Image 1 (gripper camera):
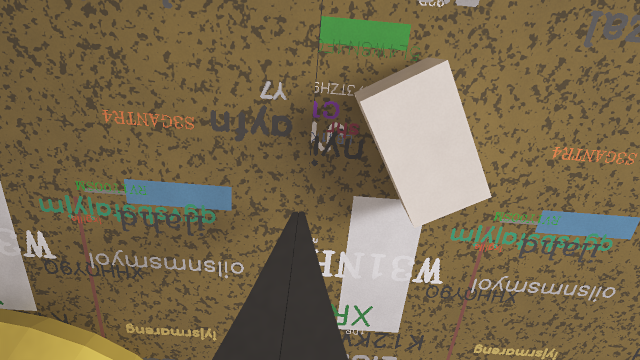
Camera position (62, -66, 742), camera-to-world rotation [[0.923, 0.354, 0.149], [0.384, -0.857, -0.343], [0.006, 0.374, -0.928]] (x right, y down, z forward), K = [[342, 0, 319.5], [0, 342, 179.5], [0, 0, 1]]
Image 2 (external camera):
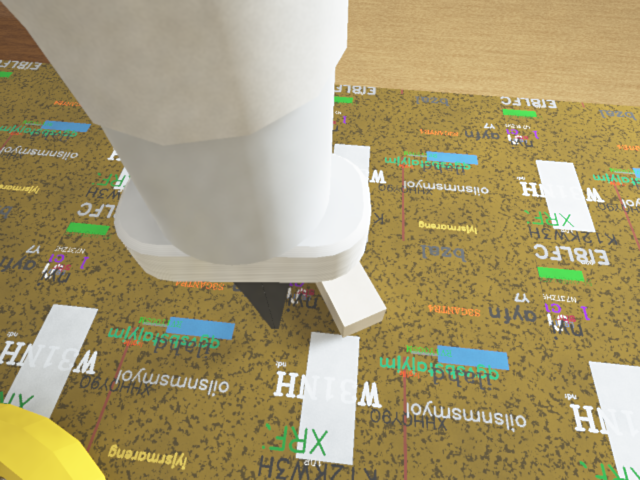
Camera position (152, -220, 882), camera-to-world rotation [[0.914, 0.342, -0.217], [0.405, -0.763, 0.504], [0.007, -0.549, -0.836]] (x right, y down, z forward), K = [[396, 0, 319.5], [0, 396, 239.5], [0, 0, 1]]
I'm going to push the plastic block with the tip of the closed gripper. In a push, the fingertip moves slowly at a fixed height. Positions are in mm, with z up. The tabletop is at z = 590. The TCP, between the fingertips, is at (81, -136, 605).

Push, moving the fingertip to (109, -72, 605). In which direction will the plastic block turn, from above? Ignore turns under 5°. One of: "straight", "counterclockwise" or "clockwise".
clockwise
